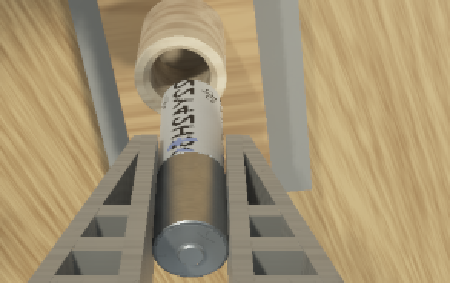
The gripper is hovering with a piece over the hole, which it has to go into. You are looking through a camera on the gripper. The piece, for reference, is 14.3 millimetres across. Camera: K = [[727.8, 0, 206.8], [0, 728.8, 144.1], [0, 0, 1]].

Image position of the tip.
(191, 104)

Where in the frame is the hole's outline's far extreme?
(178, 106)

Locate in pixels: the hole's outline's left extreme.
(149, 77)

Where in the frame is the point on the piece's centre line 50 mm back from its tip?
(190, 251)

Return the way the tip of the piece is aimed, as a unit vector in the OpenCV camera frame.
[-0.02, -0.58, 0.82]

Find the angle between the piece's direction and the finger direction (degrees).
2.7 deg

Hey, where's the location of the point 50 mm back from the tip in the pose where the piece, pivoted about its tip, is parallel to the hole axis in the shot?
(186, 242)

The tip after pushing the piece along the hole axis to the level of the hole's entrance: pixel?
(192, 87)

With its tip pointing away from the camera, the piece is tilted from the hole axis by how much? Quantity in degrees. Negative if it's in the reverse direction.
-2.5

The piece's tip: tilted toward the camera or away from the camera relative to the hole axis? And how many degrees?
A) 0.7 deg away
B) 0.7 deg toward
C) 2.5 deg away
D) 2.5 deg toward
D

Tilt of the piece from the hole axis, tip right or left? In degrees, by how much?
Left, 1.0 deg

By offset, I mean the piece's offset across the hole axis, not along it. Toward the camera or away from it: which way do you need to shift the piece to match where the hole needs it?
Toward

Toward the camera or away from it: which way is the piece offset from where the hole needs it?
Away

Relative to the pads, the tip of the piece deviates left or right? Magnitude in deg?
Left, 0.9 deg

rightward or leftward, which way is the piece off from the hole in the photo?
rightward
